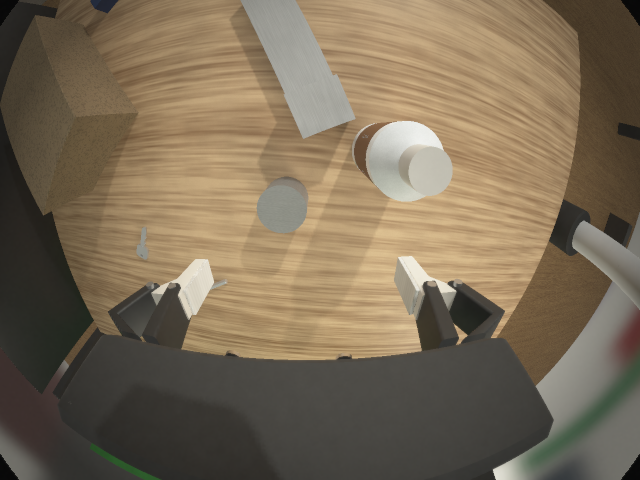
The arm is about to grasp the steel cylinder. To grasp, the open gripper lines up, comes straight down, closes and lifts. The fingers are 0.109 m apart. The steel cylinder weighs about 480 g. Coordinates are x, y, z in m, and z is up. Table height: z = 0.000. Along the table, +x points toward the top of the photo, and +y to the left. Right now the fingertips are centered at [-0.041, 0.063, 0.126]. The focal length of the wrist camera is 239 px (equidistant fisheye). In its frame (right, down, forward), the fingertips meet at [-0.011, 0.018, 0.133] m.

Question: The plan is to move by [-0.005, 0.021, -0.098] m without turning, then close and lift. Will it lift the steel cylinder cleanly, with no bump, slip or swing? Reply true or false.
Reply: true

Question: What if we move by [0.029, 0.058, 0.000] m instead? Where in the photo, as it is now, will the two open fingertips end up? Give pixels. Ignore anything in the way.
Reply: [128, 229] and [291, 222]

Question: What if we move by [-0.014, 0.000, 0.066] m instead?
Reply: [174, 376] and [427, 380]
